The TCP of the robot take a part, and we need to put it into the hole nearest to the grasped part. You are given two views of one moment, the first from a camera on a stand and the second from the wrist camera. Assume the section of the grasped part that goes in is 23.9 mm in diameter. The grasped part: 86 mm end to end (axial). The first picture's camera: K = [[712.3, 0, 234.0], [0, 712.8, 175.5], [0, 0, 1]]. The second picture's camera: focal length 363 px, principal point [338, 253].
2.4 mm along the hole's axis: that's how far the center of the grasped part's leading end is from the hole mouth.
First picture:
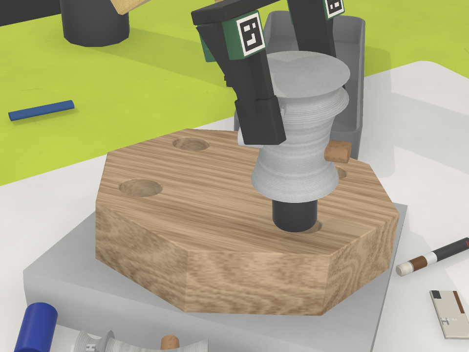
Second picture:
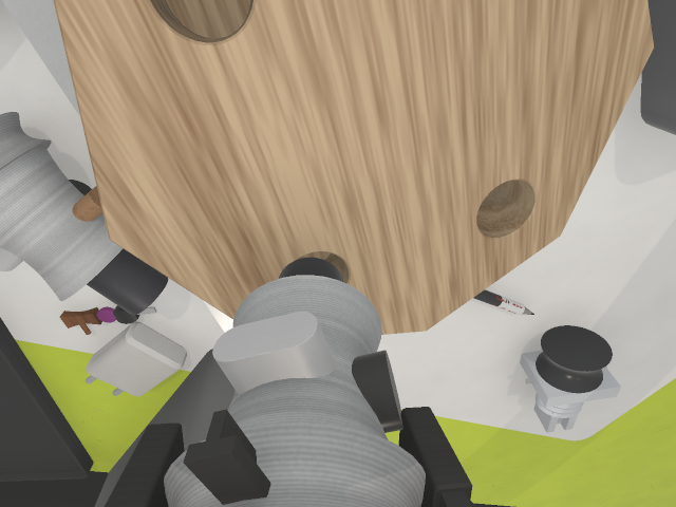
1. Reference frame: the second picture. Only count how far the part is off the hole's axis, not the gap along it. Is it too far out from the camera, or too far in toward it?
Too far in toward the camera, 1.6 mm.

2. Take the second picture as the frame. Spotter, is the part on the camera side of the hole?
Yes

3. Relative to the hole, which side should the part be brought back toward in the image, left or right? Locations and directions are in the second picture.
Right

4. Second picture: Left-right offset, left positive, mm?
2.7 mm

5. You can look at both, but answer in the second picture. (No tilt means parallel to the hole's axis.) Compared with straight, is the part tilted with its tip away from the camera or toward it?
It's tilted with its tip away from the camera.

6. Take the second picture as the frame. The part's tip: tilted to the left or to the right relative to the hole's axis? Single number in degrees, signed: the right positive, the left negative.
11
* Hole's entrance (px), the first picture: [298, 222]
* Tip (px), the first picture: [294, 219]
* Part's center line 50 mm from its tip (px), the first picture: [294, 138]
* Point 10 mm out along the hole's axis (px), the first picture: [300, 205]
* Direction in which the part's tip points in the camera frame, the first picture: [0.05, 0.84, 0.54]
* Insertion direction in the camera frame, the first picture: [-0.08, 0.91, 0.40]
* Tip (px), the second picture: [311, 283]
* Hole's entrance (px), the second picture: [317, 280]
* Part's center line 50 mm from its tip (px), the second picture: [304, 401]
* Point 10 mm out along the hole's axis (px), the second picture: [323, 296]
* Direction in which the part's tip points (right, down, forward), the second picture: [-0.03, -0.53, 0.85]
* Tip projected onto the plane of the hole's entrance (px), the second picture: [309, 279]
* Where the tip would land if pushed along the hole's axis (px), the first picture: [294, 223]
